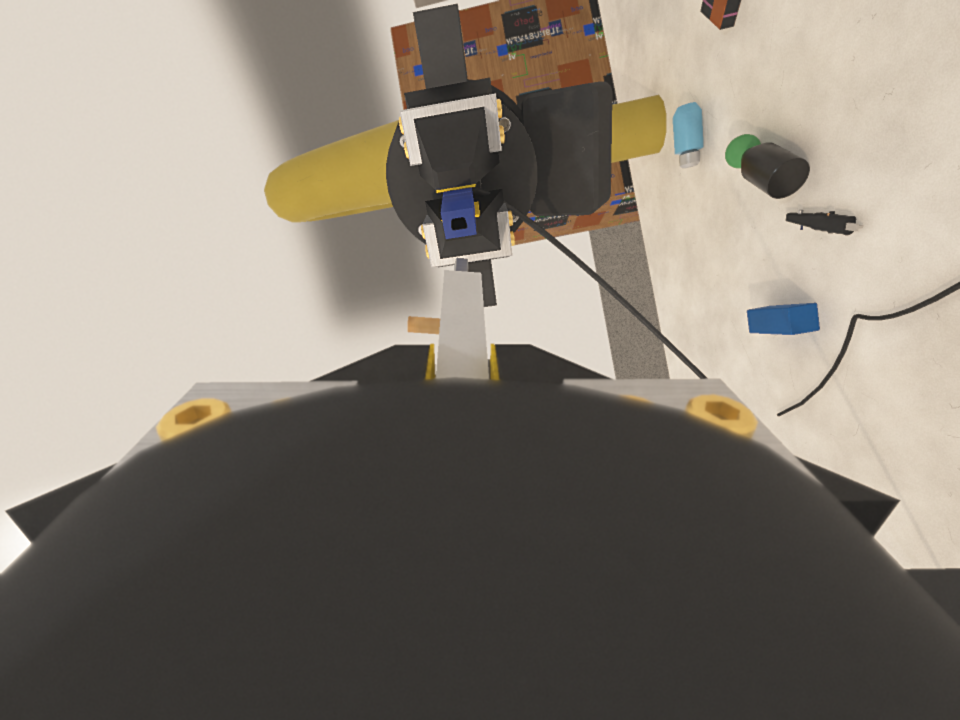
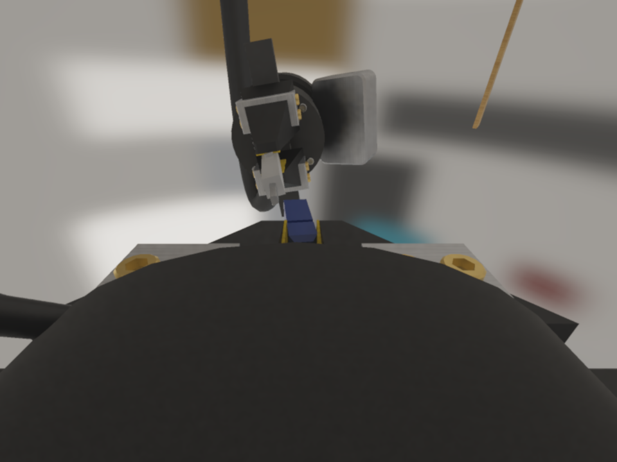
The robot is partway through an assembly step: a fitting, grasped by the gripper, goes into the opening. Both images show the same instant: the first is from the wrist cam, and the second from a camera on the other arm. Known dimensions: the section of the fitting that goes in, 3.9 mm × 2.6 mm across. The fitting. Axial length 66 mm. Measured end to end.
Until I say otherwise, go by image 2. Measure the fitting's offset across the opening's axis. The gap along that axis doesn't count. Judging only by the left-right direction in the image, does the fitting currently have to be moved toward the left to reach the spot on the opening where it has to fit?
No
